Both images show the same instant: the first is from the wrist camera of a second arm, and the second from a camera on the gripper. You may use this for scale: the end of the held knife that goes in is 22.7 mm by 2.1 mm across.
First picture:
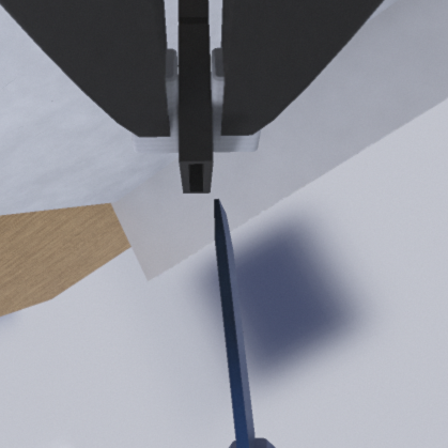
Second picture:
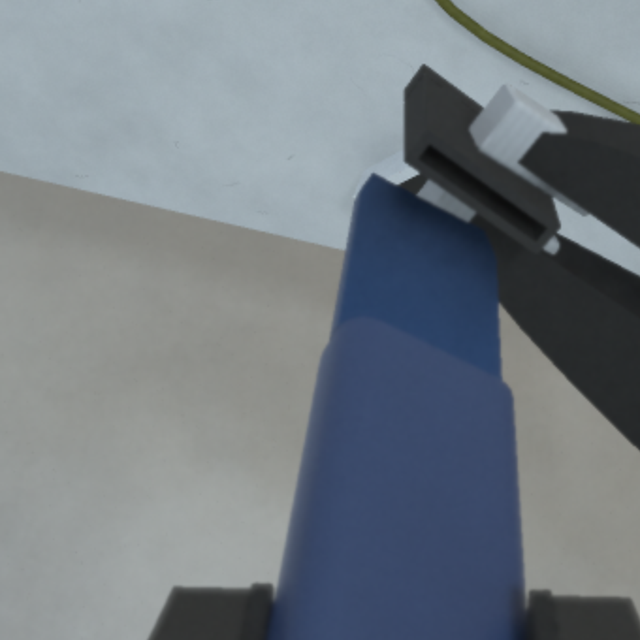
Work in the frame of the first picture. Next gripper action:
Tilt the held knife's rear end 4° left, pivoting on its tip. Turn it 7° clockwise, as seen from its rear end. Move the held knife 5 mm left and 7 mm to the near side. Then push it straight in.
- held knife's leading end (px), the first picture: (220, 207)
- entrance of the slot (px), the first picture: (196, 179)
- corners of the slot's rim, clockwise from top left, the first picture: (188, 163), (204, 163), (203, 191), (190, 192)
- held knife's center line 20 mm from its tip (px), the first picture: (231, 306)
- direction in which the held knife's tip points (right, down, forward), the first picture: [-0.09, -0.94, 0.34]
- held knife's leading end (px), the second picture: (427, 204)
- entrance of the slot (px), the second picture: (483, 194)
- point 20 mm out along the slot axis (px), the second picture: (492, 248)
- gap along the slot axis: 4 mm
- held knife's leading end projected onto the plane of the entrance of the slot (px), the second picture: (427, 193)
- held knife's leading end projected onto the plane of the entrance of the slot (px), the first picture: (220, 187)

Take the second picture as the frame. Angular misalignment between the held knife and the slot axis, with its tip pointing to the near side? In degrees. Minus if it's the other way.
+3

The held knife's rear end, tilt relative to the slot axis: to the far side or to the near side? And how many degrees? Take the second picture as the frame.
3° to the far side
